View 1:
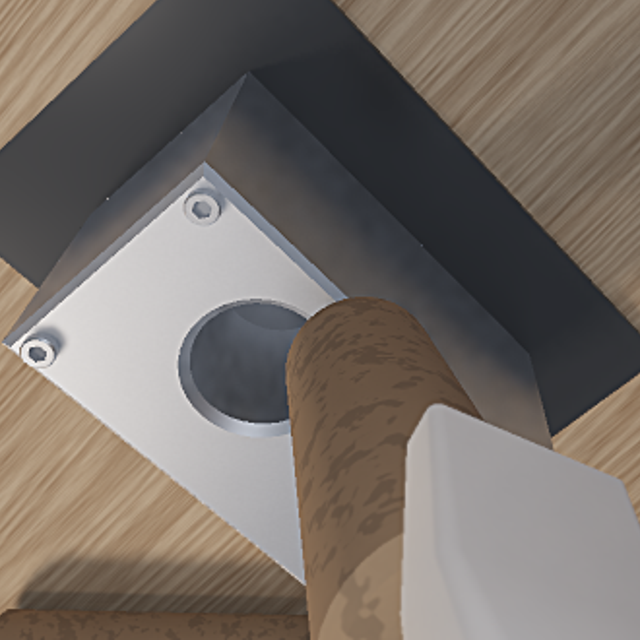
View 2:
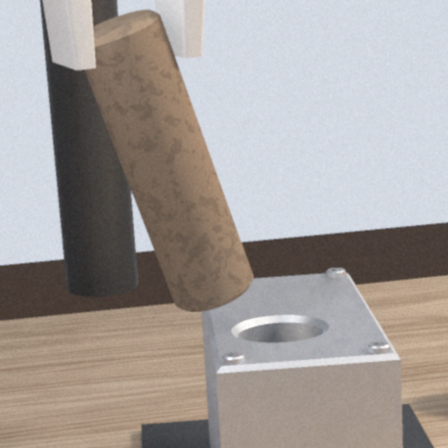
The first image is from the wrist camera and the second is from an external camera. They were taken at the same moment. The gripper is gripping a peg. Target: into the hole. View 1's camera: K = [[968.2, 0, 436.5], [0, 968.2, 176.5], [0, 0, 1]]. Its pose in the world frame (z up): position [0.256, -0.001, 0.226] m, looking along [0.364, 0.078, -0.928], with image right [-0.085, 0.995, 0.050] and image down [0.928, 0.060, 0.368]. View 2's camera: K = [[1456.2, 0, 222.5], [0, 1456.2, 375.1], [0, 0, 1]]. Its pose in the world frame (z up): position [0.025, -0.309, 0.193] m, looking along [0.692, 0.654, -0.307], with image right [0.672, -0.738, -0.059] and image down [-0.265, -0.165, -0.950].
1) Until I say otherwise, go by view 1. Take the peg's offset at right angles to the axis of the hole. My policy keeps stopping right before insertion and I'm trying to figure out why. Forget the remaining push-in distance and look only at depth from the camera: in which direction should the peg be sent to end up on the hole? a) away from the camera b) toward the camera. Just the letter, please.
a
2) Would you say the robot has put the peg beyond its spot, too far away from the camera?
No
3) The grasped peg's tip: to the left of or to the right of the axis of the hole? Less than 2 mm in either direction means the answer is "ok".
right
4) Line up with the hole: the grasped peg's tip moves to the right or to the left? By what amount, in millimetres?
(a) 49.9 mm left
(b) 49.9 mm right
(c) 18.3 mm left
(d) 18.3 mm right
c
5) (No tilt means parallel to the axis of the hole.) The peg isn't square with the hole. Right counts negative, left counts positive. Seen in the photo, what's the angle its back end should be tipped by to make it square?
5.1°
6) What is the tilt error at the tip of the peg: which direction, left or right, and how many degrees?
Left, 5.1°
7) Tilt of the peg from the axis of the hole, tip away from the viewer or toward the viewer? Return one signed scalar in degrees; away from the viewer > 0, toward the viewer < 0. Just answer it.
16.5
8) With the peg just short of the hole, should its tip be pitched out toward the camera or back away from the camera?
Out toward the camera
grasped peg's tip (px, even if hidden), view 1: [360, 366]
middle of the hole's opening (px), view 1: [259, 370]
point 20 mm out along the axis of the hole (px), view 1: [246, 434]
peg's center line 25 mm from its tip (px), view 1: [376, 414]
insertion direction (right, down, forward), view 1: [-0.05, -0.37, 0.93]
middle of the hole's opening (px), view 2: [280, 328]
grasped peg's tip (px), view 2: [215, 294]
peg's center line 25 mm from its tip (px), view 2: [189, 224]
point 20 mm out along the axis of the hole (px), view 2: [277, 267]
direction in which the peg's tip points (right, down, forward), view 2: [0.32, 0.85, 0.41]
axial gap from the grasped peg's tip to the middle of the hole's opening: 10.6 mm
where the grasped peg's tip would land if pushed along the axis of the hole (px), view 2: [217, 326]
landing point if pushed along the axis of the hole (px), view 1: [361, 335]
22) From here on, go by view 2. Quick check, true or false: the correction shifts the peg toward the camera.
True
